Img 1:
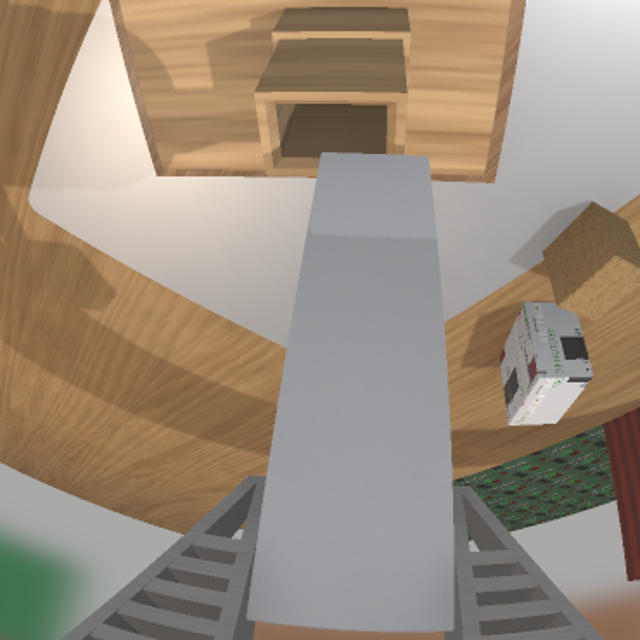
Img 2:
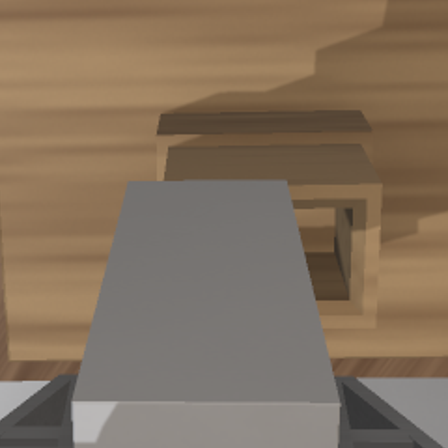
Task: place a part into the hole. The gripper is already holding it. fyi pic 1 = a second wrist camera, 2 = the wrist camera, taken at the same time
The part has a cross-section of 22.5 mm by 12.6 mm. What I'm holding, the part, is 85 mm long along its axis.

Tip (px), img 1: (374, 177)
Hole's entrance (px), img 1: (331, 136)
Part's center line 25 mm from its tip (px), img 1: (370, 261)
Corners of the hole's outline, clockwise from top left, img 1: (273, 108), (387, 109), (386, 164), (280, 162)
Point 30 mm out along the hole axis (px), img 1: (316, 231)
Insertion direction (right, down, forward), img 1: [0.07, -0.68, 0.73]
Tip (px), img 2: (206, 223)
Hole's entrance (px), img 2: (270, 259)
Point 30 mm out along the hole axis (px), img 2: (280, 322)
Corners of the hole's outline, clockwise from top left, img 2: (189, 213), (354, 210), (350, 303), (190, 305)
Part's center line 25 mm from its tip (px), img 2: (206, 272)
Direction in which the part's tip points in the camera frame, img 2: [0.05, -0.39, 0.92]
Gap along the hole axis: 5.3 mm
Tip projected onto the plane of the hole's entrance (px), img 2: (207, 214)
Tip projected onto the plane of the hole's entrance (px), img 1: (374, 162)
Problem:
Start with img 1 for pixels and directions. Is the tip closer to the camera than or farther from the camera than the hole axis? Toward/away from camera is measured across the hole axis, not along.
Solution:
Farther
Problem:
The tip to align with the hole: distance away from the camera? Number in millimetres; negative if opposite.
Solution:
-6.0
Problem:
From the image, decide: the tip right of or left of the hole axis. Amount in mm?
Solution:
10.1 mm right
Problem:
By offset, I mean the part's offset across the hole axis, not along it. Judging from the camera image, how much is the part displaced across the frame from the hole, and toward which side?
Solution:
10.1 mm toward the right
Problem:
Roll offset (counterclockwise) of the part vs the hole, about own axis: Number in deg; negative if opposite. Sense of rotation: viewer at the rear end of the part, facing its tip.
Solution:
-1
